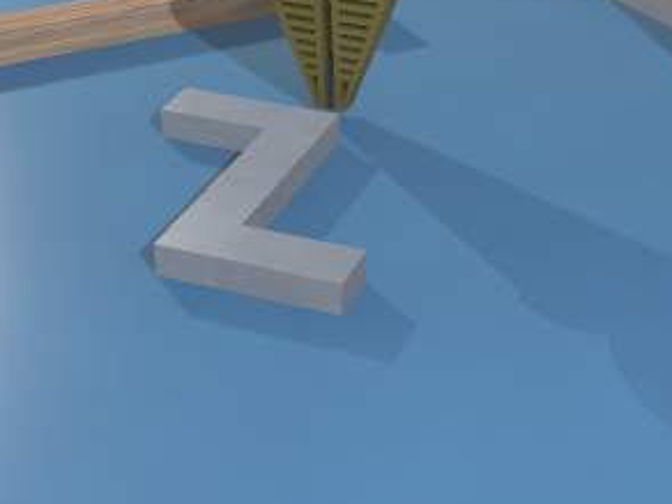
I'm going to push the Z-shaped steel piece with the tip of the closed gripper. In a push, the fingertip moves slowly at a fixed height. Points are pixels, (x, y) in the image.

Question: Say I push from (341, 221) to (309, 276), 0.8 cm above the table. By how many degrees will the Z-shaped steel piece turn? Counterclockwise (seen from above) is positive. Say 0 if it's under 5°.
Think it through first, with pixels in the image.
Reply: In the image, it goes mostly down.
The center of mass is at (254, 188).
The push's line passes right of the center of mass.
Pushing down, right of the center of mass, turns it clockwise.
Answer: -7
